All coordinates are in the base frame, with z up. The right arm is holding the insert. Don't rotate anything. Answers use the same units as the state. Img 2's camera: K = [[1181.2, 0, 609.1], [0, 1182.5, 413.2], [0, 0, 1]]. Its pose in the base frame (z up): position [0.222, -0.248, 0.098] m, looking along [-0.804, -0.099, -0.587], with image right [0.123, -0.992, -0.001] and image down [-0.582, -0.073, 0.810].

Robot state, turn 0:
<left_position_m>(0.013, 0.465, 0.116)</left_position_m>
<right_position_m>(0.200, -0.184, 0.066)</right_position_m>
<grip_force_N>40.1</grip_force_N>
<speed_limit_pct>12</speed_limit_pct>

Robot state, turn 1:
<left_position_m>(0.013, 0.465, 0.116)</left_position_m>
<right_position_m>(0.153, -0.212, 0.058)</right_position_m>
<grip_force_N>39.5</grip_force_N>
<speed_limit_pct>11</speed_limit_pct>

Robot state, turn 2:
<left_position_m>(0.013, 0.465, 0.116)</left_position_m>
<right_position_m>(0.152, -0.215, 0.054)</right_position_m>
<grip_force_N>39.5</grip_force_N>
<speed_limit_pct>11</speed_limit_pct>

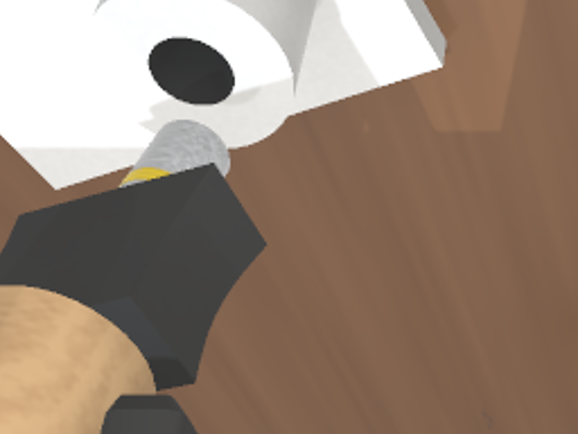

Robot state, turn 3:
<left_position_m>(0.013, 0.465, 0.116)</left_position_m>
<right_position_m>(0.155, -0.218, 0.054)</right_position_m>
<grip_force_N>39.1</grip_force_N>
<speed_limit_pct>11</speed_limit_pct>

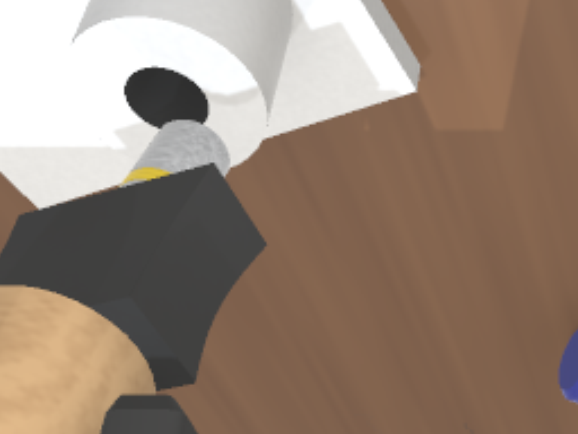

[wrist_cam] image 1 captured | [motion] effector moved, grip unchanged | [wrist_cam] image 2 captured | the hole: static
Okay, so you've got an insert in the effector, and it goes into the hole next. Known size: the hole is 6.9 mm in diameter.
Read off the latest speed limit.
11%
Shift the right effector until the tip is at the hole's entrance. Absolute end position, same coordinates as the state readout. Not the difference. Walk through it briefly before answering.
Now at (0.155, -0.218, 0.054)
Move by (0.000, 0.003, -0.006)
x: 0.155 + 0.000 = 0.155
y: -0.218 + 0.003 = -0.215
z: 0.054 - 0.006 = 0.048
Answer: (0.155, -0.215, 0.048)
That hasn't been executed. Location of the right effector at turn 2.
(0.152, -0.215, 0.054)
